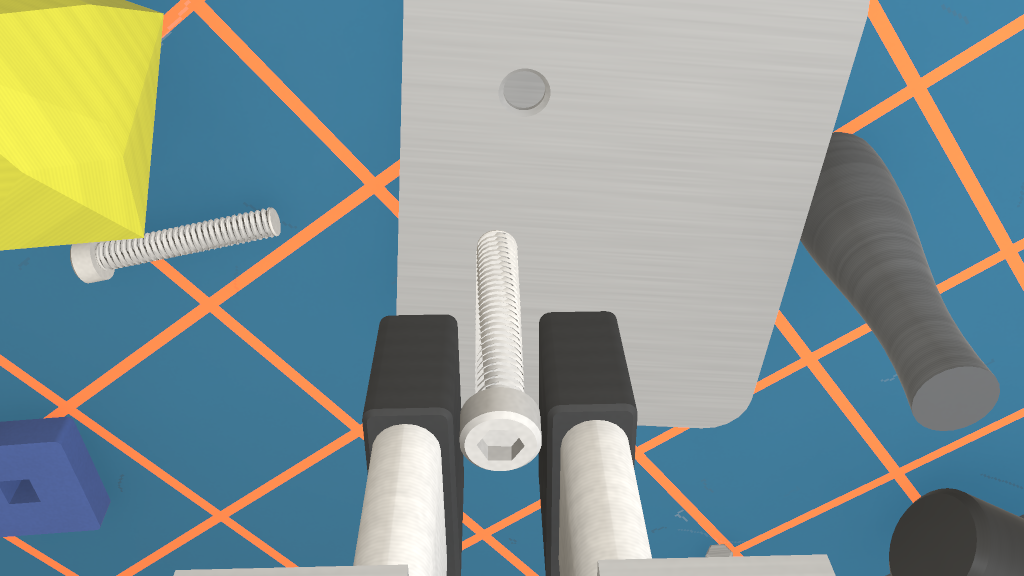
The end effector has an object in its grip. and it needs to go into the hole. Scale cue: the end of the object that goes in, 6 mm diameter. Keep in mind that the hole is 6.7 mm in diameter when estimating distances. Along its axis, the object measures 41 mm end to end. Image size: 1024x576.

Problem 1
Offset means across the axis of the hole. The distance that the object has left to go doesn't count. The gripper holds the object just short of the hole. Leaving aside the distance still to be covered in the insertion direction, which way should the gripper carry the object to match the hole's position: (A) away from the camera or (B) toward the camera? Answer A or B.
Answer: B
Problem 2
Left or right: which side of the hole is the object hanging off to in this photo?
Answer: left
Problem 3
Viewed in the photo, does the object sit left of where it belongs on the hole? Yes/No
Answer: Yes
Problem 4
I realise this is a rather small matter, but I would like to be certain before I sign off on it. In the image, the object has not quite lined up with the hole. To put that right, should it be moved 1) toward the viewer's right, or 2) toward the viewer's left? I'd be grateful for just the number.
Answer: 1
